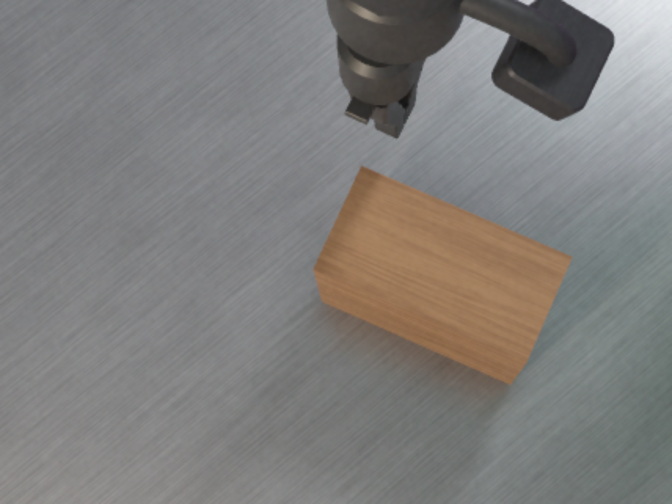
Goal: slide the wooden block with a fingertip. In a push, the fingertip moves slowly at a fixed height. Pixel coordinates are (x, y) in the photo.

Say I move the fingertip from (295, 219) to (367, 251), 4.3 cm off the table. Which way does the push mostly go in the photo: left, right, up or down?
right

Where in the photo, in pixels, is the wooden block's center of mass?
(439, 280)

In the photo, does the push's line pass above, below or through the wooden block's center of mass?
Through it

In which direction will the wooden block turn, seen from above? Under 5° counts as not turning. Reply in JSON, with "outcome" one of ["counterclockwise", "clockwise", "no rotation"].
{"outcome": "no rotation"}
